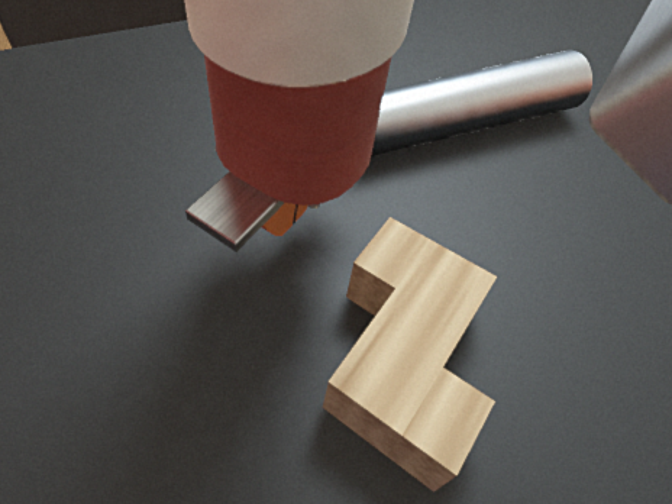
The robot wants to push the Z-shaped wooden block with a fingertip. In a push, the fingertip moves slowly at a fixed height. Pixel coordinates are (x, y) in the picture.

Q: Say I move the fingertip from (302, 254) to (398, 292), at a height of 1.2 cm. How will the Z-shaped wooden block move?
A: It slides, and turns clockwise by about 15° (seen from above).

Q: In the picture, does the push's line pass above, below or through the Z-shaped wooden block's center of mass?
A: Above it

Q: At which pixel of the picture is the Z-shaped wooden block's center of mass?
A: (410, 341)

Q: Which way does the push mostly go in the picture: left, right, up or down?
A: right
